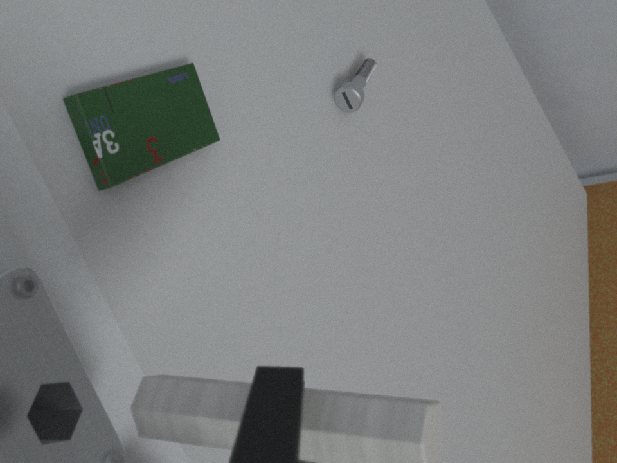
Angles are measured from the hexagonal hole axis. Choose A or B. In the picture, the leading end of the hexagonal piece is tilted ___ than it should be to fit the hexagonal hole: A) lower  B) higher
B
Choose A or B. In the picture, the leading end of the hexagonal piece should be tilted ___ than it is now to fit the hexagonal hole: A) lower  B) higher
A
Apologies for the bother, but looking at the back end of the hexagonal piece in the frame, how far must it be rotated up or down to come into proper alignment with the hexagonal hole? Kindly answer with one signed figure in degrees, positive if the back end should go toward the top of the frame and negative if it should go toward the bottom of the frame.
+7°
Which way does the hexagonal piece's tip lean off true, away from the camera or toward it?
Toward
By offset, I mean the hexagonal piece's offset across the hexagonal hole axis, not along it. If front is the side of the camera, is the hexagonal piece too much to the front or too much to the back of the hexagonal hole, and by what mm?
Too much to the back, 3 mm.
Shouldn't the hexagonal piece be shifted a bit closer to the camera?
Yes
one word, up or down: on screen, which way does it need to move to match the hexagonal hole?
down
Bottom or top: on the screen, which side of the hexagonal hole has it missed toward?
top
